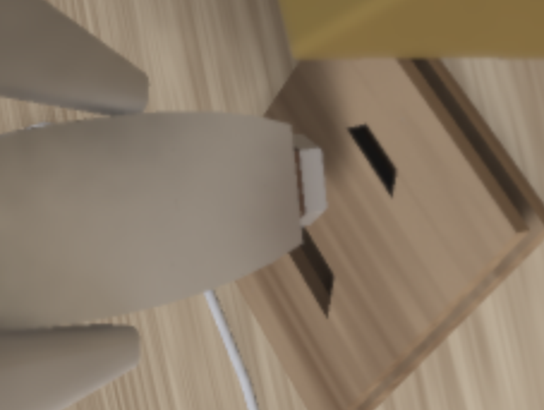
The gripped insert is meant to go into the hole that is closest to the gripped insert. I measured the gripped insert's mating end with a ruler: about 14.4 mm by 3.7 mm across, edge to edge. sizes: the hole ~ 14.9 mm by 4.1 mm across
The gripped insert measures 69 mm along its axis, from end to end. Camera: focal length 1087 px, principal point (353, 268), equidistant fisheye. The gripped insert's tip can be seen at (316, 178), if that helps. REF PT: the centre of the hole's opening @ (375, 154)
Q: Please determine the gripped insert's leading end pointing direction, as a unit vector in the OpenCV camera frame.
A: [0.70, -0.17, 0.69]
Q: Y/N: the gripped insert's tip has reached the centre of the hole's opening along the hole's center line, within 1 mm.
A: no
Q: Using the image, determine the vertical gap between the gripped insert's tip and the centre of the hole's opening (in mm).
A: 10.1
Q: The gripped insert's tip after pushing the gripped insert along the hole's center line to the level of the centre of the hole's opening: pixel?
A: (362, 173)
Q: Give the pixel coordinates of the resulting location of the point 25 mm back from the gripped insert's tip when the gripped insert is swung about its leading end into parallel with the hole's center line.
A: (184, 194)
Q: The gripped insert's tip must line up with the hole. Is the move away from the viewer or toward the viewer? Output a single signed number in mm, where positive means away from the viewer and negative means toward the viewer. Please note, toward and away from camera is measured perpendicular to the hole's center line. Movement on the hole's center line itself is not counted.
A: -3.3
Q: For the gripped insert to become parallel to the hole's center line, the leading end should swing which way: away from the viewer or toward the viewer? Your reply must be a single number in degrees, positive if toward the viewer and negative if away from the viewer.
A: 1
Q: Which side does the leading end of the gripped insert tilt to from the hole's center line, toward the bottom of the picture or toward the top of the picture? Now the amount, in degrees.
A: 2° up
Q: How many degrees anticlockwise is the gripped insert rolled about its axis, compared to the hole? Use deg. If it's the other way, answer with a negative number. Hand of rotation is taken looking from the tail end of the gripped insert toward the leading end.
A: -39
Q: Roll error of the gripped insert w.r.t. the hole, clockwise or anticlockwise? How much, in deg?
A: 39° clockwise
